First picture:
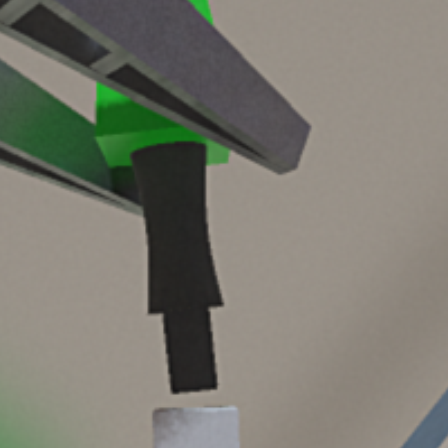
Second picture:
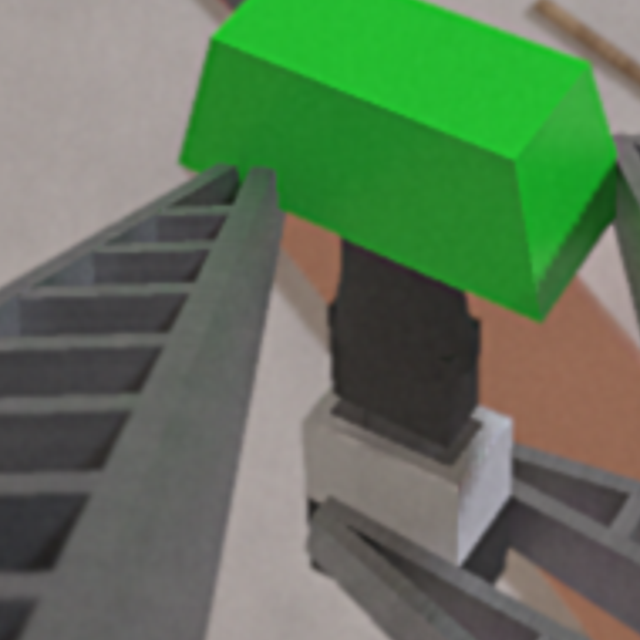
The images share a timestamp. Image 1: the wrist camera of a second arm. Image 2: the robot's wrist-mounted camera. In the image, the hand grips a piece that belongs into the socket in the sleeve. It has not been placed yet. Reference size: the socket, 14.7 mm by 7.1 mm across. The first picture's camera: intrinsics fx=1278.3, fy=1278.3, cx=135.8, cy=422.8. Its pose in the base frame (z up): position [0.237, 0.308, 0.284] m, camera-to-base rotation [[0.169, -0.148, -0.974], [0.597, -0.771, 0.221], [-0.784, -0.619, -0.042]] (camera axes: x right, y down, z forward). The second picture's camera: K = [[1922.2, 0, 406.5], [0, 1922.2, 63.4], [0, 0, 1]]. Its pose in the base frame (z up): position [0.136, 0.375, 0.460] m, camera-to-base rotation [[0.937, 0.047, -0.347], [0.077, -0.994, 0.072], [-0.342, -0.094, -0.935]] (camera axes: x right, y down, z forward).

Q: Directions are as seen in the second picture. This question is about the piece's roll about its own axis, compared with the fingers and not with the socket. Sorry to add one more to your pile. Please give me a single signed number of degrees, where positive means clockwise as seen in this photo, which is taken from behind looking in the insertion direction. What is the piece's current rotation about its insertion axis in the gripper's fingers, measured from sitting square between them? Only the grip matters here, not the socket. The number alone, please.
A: 31
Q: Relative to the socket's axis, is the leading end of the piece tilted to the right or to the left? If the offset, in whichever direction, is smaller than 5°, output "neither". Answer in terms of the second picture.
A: neither
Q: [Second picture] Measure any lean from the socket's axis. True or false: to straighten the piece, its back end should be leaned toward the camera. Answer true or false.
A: false
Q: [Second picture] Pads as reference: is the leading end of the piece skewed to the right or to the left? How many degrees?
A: left, 1°
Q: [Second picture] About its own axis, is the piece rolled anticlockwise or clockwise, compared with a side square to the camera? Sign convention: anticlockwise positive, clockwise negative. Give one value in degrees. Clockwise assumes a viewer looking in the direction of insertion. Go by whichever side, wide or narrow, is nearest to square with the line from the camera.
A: -32
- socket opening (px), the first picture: (195, 407)
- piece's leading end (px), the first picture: (194, 389)
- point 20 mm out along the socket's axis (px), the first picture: (191, 260)
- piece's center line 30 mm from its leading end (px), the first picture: (170, 169)
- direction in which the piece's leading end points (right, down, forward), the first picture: [0.11, 0.99, 0.06]
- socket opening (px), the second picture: (406, 417)
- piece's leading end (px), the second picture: (405, 401)
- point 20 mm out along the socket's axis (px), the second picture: (403, 274)
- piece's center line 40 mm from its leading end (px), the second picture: (399, 120)
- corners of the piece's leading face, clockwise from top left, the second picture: (365, 356), (476, 407), (447, 449), (335, 395)
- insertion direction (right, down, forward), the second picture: [0.01, 0.80, 0.60]
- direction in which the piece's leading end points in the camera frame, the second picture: [0.01, 0.74, 0.67]
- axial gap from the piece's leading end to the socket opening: 2.4 mm
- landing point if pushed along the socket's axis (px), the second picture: (405, 418)
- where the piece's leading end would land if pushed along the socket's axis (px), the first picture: (194, 407)
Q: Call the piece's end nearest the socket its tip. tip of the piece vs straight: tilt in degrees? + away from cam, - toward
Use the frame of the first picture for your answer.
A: +3°
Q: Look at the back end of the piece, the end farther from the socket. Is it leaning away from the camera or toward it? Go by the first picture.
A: Toward it
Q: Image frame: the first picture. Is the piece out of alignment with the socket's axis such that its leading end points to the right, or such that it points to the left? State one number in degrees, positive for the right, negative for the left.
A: 5
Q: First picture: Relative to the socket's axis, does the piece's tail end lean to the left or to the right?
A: left
